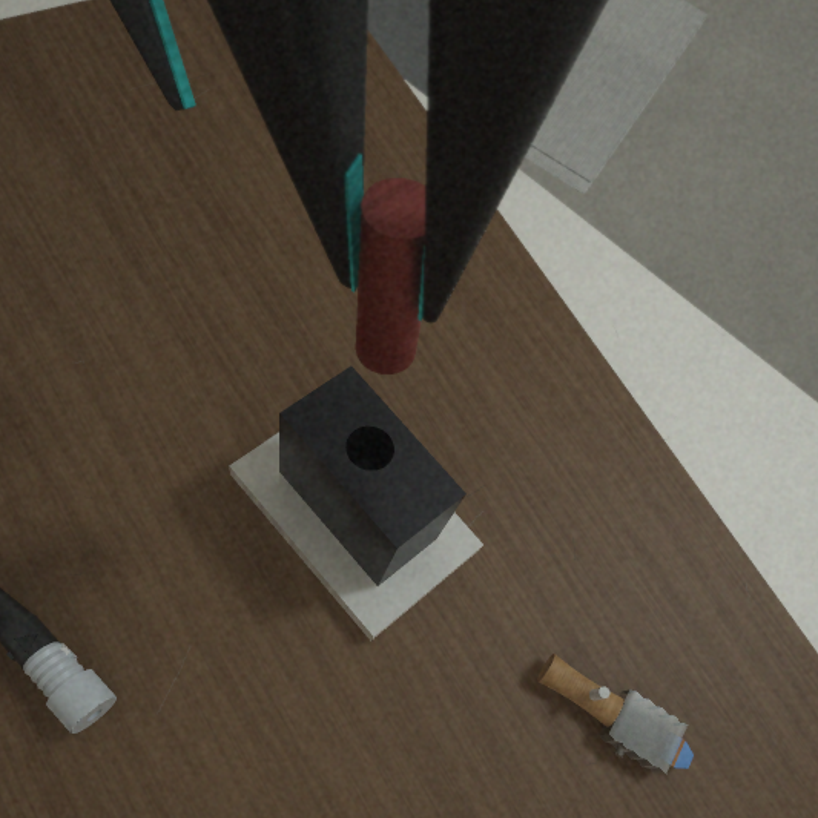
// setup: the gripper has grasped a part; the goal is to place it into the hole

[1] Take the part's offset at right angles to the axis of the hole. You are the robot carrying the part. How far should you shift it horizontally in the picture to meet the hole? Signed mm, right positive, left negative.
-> +2.8 mm
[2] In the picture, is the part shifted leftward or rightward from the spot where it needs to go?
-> It's shifted leftward.
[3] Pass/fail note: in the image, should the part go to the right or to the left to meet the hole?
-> To the right
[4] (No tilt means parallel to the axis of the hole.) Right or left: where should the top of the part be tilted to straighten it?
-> right
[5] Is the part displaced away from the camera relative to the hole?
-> Yes
